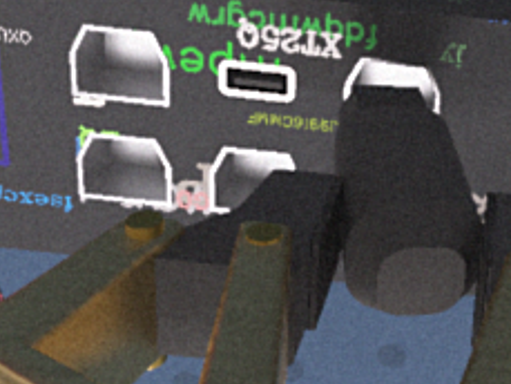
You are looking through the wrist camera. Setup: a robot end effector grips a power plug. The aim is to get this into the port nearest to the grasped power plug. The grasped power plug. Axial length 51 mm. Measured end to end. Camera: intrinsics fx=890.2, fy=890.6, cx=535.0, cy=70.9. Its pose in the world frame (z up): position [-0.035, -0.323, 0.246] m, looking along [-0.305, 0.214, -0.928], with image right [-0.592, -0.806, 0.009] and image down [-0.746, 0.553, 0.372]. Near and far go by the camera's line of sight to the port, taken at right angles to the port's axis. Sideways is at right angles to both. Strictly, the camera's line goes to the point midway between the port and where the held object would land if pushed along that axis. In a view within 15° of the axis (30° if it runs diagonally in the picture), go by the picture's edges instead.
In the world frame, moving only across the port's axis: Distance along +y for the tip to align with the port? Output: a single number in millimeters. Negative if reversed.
0.6
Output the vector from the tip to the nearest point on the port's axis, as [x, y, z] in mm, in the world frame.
[-0.6, 0.6, 0.0]
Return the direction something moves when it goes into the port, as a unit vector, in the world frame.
[0.00, 0.00, -1.00]
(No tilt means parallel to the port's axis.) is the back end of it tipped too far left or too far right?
right
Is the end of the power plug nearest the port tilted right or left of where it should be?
left
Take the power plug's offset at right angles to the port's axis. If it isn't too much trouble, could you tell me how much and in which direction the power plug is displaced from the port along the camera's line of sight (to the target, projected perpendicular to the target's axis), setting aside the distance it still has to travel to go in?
0.9 mm toward the camera
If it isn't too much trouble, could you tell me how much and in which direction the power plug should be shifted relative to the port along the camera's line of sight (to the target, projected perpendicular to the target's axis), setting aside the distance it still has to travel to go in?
0.9 mm away from the camera
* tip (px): [384, 117]
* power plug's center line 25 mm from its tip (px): [399, 185]
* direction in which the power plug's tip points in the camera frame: [-0.25, -0.41, 0.88]
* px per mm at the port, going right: 5.0
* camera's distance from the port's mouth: 18.4 cm
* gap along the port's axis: 11.9 mm
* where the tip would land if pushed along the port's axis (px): [392, 92]
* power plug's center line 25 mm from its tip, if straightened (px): [361, 180]
